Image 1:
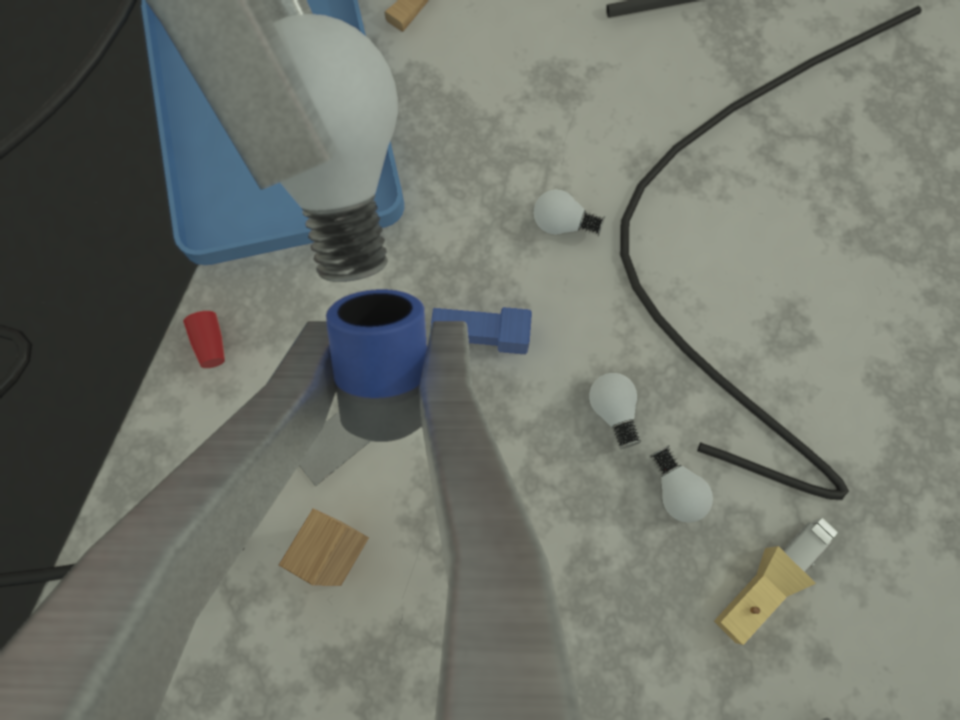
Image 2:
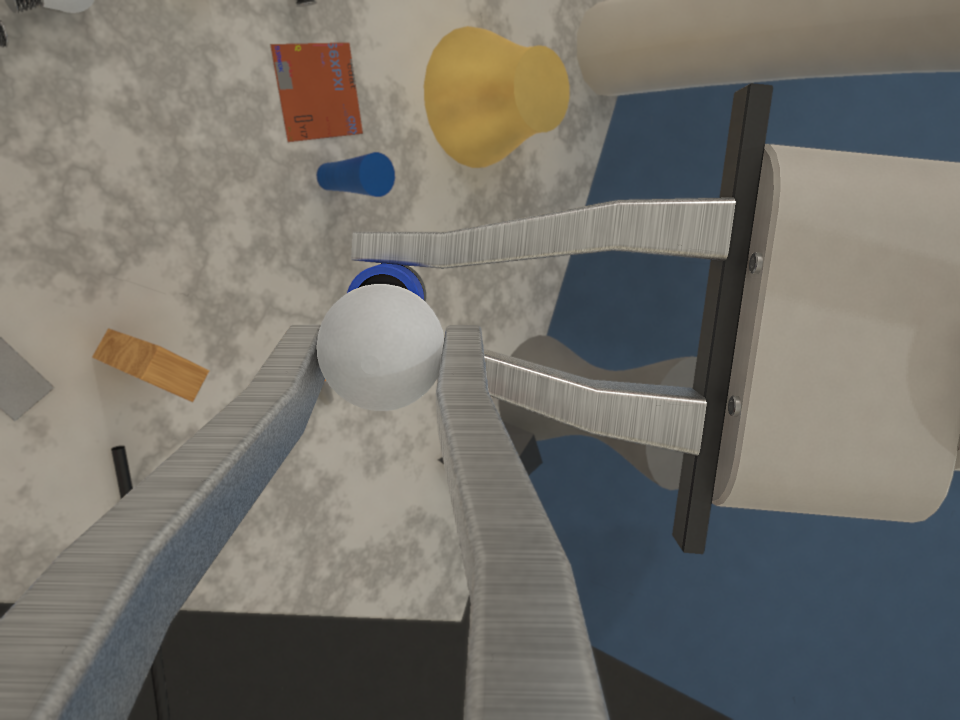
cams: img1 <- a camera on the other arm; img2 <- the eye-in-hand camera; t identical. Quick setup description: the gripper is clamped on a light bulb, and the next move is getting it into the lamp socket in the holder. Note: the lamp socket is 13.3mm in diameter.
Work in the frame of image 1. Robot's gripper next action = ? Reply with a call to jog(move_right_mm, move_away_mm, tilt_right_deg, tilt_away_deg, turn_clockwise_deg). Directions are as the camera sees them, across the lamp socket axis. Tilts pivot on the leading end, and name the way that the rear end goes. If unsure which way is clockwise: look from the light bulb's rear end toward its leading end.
jog(2.9, 4.8, 6, -3, 0)
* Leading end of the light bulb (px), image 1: (353, 268)
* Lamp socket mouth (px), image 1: (375, 309)
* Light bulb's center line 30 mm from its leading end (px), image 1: (310, 76)
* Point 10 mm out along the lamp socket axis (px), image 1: (369, 256)
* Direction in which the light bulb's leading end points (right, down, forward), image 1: [0.12, 0.87, 0.48]
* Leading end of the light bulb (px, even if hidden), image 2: (401, 317)
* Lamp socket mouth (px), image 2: (382, 302)
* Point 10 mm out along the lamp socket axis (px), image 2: (377, 306)
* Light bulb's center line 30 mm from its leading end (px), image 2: (378, 352)
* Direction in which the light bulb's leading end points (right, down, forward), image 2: [0.03, -0.28, 0.96]
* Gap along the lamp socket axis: 10.2 mm
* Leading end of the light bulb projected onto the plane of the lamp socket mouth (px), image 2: (405, 312)
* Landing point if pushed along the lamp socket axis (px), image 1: (359, 323)
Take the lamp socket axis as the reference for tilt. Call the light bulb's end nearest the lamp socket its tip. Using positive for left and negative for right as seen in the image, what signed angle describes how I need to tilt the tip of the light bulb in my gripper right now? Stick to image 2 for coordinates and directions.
3°
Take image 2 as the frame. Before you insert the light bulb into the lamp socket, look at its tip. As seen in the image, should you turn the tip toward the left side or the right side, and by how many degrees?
The left side, 3 degrees
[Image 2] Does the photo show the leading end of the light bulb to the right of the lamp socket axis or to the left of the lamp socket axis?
Right
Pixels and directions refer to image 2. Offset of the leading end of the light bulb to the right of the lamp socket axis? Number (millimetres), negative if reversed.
5.1
